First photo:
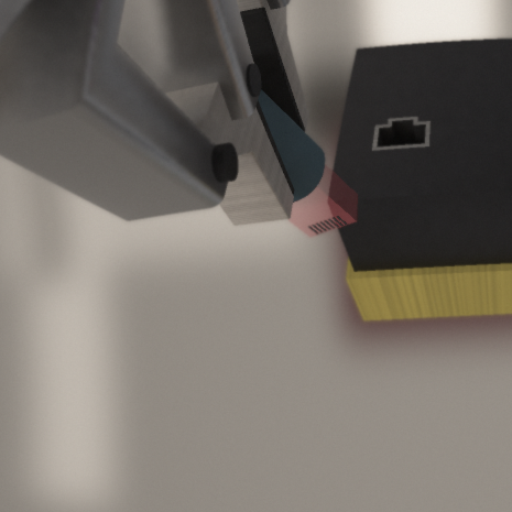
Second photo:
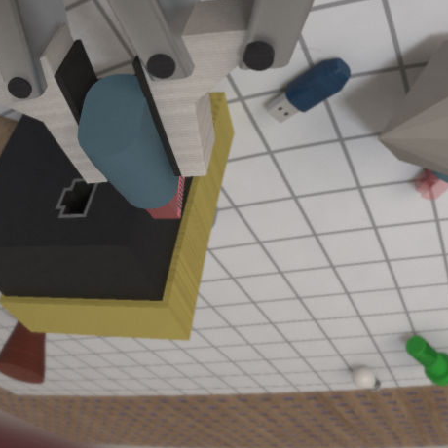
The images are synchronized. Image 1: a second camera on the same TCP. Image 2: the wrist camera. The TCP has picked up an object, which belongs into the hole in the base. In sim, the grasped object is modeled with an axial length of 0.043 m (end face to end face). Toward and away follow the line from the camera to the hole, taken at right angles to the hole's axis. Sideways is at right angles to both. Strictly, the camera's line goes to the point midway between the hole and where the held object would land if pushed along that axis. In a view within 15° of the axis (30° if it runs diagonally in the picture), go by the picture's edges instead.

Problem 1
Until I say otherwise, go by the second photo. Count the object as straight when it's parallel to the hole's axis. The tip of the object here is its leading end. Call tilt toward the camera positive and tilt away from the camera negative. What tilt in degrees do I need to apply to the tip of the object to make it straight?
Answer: +20°
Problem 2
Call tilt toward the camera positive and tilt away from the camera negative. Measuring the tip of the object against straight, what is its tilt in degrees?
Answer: -20°
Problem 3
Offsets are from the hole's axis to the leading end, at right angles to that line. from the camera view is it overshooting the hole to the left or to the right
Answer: to the right
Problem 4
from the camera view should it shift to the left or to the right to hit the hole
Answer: to the left
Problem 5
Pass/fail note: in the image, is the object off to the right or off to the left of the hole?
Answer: Off to the right
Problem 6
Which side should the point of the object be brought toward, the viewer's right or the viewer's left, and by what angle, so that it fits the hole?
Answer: The viewer's left, 7°
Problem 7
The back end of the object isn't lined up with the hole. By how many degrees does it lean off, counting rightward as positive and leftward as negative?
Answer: -7°
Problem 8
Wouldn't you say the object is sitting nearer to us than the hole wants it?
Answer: Yes
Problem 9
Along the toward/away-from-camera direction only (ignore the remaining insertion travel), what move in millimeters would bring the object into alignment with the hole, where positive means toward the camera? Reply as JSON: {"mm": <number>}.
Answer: {"mm": -29.9}
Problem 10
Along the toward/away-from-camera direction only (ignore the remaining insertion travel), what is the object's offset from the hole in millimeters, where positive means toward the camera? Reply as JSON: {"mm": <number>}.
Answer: {"mm": 29.9}
